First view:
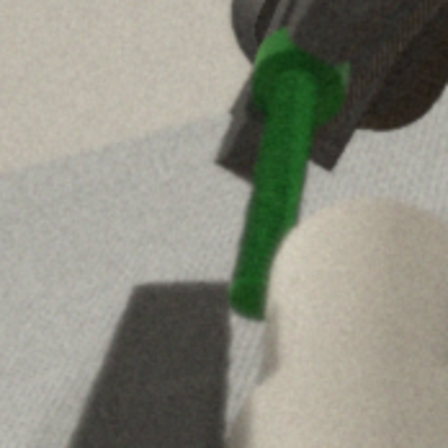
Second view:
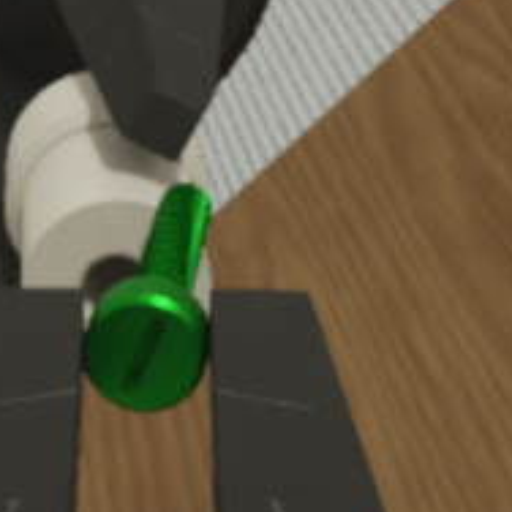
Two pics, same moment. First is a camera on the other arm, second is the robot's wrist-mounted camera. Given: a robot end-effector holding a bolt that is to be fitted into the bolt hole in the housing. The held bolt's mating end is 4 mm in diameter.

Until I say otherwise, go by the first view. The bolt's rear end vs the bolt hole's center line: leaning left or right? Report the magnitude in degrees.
Right, 3 deg
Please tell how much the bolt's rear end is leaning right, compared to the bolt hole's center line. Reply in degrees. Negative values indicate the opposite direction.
+3
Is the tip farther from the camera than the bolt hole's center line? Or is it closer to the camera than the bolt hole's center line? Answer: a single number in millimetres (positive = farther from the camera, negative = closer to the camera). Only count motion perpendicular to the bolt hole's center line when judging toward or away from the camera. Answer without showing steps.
+2.1
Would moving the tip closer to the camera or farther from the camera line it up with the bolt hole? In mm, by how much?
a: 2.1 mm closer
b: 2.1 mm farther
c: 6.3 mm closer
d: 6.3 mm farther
a
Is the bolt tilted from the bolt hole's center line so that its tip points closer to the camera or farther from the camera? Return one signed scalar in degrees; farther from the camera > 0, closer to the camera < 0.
+8
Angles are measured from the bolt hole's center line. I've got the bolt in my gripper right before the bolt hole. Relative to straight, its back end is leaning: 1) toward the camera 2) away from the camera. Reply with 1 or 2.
1
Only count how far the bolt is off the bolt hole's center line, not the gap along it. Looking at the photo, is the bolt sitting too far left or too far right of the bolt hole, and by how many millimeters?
Too far left, 8.1 mm
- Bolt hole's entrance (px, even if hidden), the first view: (374, 289)
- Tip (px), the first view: (255, 301)
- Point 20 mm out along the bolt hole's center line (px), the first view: (379, 154)
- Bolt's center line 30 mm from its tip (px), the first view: (302, 66)
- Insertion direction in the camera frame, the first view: [-0.02, 0.49, -0.87]
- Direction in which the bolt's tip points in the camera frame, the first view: [-0.08, 0.60, -0.79]
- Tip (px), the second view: (185, 206)
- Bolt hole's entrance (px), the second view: (117, 290)
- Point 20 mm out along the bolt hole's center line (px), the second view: (127, 395)
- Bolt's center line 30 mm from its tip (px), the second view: (144, 354)
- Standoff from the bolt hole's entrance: 0.4 mm
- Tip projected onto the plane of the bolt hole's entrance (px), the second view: (185, 205)
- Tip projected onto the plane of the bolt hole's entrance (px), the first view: (254, 304)
